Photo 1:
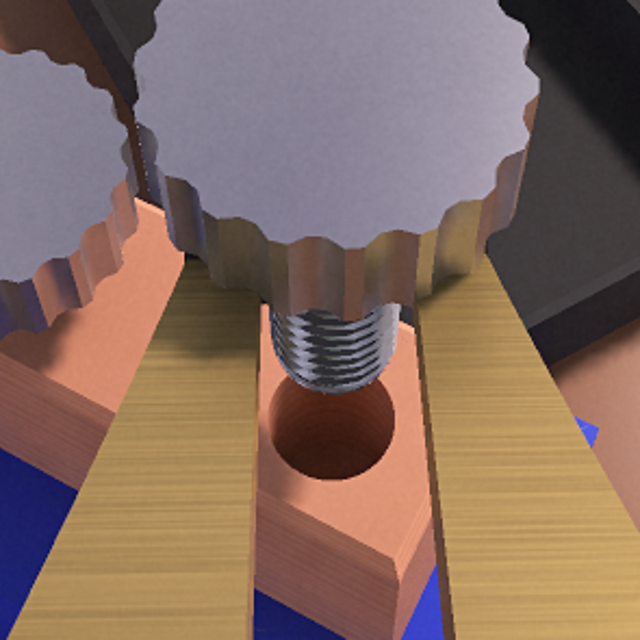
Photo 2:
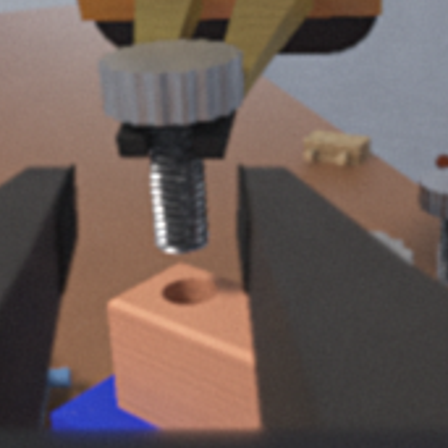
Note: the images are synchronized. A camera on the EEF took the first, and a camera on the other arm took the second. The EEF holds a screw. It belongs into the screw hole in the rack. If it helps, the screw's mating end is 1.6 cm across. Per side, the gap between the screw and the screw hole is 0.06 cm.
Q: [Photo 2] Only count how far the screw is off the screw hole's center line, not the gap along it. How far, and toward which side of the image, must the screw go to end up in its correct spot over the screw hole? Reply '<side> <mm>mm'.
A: right 1.2mm

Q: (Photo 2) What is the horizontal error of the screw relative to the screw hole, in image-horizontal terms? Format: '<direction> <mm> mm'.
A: left 1.2 mm

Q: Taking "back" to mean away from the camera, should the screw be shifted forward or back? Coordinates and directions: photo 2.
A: back
